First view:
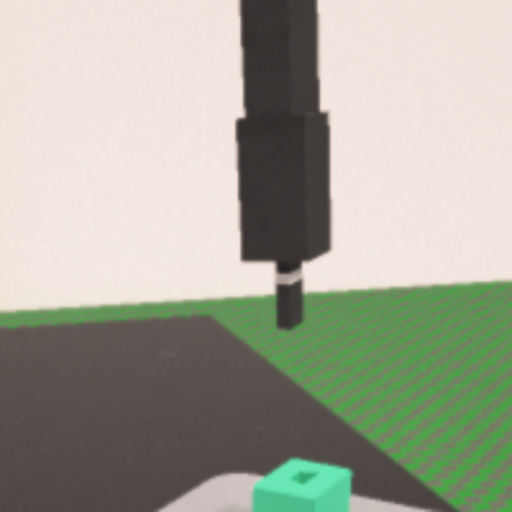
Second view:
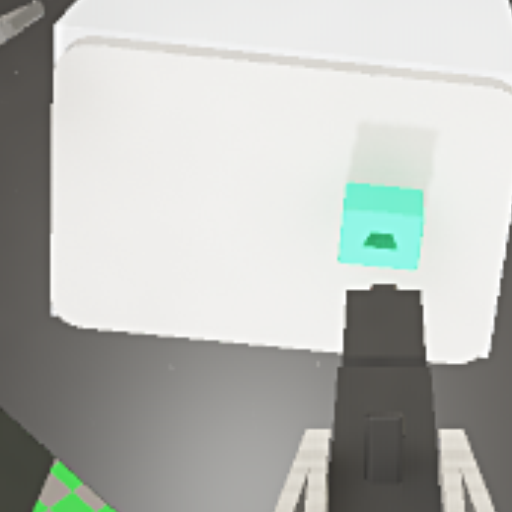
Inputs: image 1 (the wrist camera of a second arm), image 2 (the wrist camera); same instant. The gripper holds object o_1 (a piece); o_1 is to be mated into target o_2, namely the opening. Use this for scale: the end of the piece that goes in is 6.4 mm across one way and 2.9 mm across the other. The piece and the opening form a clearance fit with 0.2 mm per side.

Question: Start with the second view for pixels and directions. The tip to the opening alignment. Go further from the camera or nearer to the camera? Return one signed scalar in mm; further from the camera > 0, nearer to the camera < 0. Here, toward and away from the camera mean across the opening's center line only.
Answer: 3.9
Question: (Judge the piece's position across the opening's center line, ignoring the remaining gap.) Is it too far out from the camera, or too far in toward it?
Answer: Too far in toward the camera, 3.9 mm.
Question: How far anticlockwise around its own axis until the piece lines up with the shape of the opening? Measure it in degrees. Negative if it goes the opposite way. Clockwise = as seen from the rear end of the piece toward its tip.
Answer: -6.2
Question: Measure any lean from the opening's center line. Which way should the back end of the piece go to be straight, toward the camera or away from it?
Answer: Away from the camera, by 4.3°.
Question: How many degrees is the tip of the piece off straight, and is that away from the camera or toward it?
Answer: 4.3°, away from the camera
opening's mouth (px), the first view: (303, 476)
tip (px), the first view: (289, 326)
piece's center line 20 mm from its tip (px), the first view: (285, 202)
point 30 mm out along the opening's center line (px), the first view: (310, 305)
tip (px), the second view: (383, 290)
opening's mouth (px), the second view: (380, 240)
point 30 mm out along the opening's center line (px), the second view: (378, 322)
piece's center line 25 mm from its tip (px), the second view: (384, 362)
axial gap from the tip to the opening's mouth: 26.0 mm
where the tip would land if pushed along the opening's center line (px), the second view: (385, 222)
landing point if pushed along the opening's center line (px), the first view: (283, 472)
